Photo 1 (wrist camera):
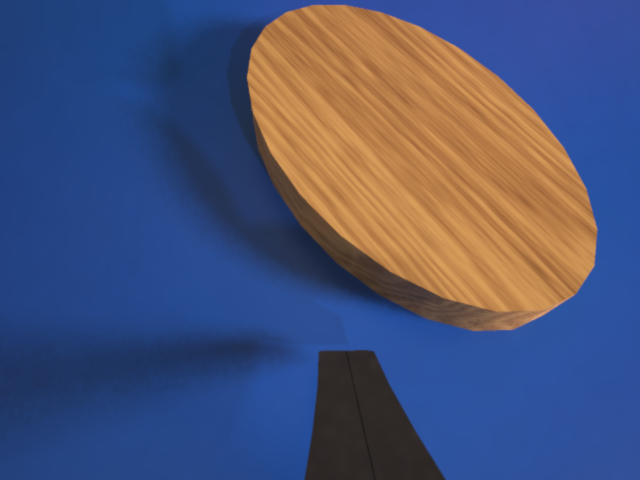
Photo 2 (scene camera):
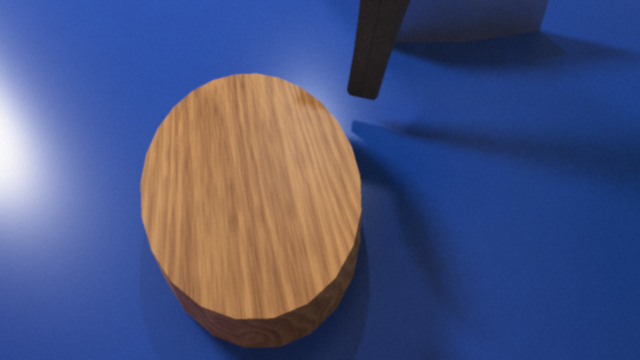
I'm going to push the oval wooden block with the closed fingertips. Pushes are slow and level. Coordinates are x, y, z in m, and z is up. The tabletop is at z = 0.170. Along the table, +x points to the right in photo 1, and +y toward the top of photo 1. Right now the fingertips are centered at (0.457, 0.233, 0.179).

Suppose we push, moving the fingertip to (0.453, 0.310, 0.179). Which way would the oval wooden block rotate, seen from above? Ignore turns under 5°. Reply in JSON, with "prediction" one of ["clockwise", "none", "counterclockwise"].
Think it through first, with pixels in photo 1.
The push goes from (345, 358) to (327, 109).
In photo 1, it goes mostly up.
The center of mass is at (401, 148).
The push's line passes left of the center of mass.
Pushing up, left of the center of mass, turns it clockwise.
Answer: {"prediction": "clockwise"}
